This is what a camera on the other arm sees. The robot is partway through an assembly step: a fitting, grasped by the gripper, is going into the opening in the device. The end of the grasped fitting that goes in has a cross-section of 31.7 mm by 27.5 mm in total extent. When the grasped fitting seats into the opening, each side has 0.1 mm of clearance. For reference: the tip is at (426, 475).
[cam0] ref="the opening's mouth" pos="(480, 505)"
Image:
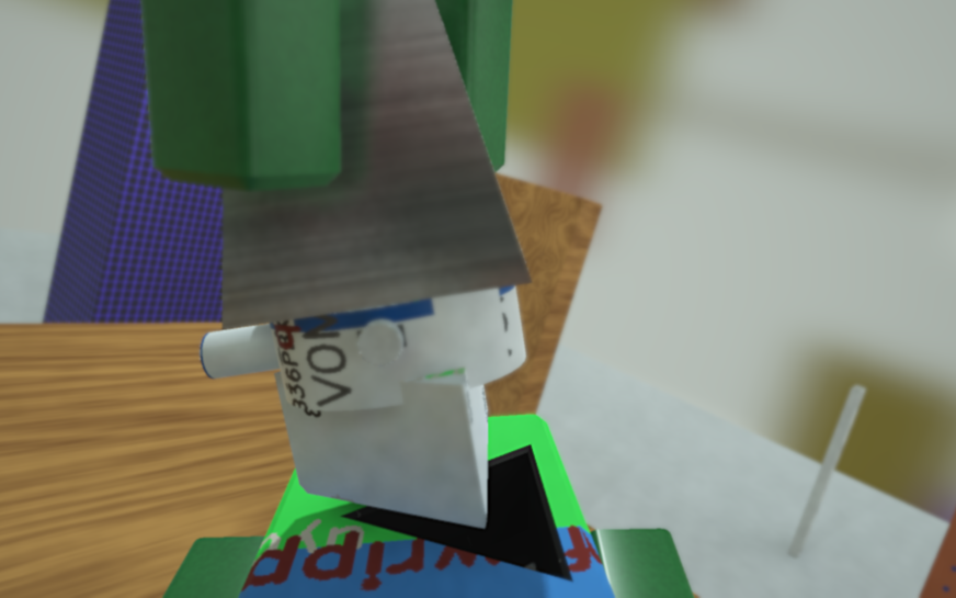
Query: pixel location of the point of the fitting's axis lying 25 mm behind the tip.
(395, 309)
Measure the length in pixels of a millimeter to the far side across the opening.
4.0
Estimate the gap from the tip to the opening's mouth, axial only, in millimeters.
4.8
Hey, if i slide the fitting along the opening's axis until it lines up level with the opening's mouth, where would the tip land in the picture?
(427, 505)
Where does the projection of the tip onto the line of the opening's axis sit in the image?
(479, 475)
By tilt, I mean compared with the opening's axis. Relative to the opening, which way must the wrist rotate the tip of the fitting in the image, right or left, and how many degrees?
Left, 7 degrees
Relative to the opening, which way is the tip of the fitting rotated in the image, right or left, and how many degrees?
Right, 7 degrees
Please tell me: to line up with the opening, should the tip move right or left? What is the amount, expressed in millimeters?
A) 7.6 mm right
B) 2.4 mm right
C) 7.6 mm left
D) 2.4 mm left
A
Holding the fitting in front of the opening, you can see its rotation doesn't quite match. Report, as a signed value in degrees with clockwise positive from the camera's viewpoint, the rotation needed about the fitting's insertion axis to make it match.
-5 degrees
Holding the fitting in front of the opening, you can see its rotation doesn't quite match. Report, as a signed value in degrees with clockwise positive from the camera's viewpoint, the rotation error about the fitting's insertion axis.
+5 degrees
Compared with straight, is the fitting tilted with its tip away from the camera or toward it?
It's tilted with its tip toward the camera.
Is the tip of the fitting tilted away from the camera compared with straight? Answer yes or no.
no
